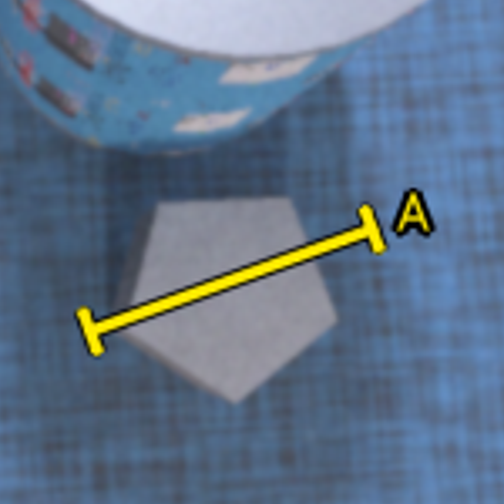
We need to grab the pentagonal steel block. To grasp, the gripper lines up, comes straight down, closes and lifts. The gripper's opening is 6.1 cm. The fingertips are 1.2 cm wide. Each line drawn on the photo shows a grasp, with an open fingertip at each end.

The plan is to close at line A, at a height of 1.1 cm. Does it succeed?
Yes
